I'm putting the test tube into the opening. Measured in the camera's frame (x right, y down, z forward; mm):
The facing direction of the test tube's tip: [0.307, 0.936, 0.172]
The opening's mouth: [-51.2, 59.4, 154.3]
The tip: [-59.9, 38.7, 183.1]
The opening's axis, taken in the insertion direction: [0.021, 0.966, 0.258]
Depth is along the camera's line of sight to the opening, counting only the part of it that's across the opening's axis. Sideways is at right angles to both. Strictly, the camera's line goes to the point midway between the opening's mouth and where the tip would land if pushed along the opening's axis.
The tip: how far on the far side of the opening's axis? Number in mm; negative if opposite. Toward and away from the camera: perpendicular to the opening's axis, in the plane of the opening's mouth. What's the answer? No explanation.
34.0
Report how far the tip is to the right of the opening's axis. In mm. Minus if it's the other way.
4.0
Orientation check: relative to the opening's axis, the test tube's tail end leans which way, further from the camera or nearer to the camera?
further
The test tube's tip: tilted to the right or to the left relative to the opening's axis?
right
